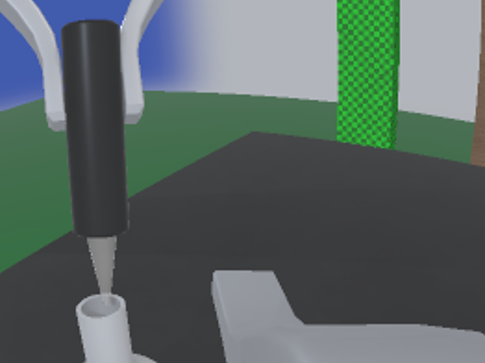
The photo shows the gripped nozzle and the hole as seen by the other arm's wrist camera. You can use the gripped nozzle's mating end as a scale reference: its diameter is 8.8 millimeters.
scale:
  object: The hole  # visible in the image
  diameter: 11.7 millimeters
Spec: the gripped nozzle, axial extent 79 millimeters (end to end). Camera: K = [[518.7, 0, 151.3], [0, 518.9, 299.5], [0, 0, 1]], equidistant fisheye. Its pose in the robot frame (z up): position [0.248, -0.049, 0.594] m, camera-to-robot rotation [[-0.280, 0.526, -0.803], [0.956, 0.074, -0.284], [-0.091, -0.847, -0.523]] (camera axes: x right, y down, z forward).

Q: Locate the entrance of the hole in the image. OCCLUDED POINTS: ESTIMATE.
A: (100, 306)
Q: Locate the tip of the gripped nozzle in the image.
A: (106, 304)
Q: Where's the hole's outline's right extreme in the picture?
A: (120, 303)
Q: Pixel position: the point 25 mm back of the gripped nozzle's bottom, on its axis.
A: (100, 219)
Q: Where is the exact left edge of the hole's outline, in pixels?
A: (80, 309)
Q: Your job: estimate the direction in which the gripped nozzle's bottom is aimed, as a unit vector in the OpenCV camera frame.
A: [0.04, 0.94, 0.34]
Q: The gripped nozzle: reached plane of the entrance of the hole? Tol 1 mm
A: yes
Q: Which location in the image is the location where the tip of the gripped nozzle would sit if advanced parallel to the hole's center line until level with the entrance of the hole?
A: (106, 305)
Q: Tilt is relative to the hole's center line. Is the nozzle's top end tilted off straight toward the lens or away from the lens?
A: Away from the lens, 11 degrees.
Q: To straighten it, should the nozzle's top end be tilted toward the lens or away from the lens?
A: Toward the lens, 11 degrees.
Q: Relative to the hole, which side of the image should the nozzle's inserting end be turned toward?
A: Right
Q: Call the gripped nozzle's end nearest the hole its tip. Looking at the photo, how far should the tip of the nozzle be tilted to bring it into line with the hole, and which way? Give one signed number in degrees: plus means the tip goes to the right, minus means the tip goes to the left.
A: 5°
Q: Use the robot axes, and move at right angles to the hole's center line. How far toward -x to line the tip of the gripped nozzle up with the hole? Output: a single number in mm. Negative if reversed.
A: -1
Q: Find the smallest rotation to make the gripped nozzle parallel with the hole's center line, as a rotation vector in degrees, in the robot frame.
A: [-1, 12, 0]
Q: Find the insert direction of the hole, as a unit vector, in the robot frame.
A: [0.00, 0.00, -1.00]
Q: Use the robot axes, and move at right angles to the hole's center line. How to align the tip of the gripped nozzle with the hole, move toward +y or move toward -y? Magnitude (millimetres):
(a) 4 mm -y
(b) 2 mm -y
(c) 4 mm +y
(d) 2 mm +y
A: b
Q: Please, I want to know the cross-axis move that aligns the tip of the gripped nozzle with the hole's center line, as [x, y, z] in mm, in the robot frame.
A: [0.8, -1.6, 0.0]
